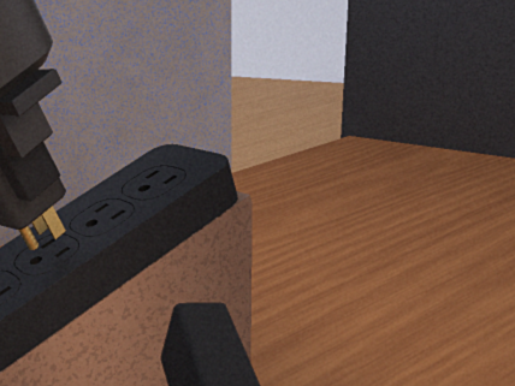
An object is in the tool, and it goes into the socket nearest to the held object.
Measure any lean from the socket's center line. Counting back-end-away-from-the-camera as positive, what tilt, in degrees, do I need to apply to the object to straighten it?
-4 degrees
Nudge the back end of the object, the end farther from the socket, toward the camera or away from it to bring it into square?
Toward the camera
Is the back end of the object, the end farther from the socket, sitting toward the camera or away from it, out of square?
Away from it
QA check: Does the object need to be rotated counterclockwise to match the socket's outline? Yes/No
No
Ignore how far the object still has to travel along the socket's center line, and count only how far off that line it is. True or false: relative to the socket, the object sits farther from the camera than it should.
False
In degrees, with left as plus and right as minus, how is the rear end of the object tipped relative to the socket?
+5°
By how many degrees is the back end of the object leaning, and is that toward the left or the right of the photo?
5°, toward the left.
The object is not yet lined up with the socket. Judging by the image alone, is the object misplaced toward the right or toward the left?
Toward the right
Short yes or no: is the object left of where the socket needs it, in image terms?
No
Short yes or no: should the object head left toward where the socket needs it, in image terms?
Yes
